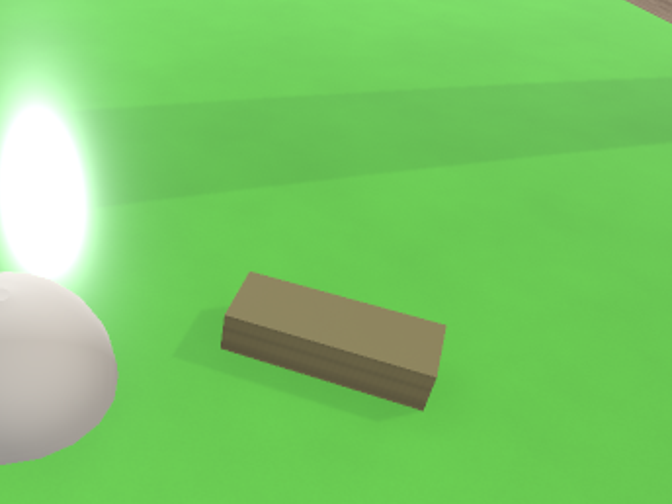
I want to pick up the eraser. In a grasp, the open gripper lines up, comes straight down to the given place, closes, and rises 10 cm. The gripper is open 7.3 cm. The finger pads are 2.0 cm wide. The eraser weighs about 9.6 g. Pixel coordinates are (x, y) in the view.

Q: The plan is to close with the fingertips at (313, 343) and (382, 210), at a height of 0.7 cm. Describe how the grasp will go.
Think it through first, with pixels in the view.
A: Way in: a finger hits the eraser at (286, 324).
Answer: A finger hits the eraser on the way in.
